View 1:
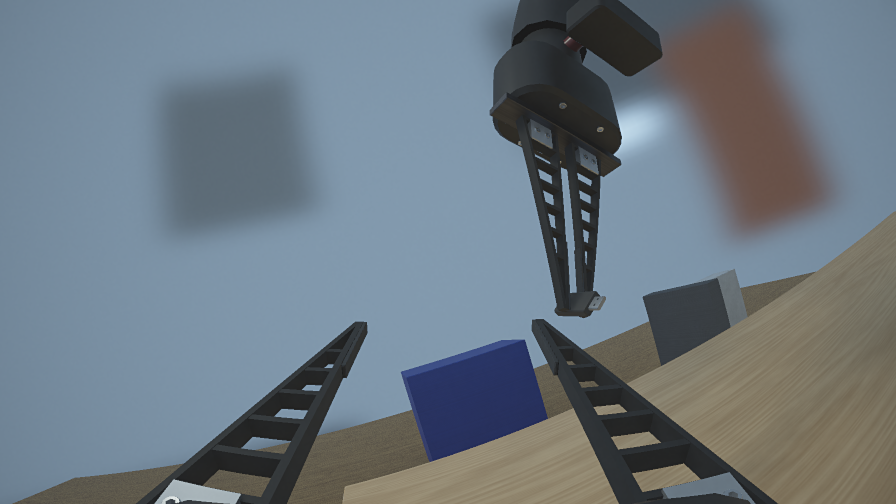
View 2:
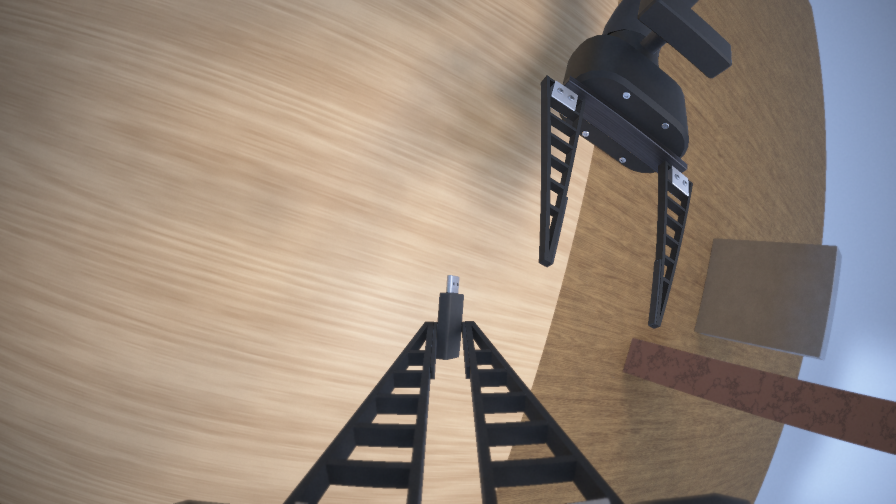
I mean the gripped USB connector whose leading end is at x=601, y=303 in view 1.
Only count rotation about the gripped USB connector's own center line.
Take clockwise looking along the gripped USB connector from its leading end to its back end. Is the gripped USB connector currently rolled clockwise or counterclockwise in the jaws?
Clockwise
